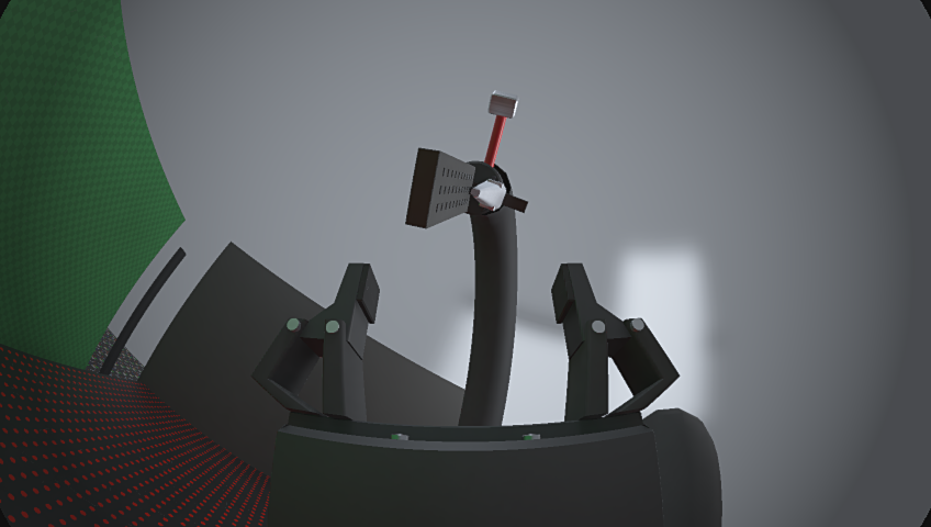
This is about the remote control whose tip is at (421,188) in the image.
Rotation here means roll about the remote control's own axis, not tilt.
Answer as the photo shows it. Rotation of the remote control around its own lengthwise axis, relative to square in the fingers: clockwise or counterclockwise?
Counterclockwise

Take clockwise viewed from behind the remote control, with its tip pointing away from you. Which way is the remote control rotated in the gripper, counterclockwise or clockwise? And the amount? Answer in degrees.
Clockwise, 8.5°

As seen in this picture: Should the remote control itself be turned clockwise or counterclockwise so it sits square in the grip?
Clockwise
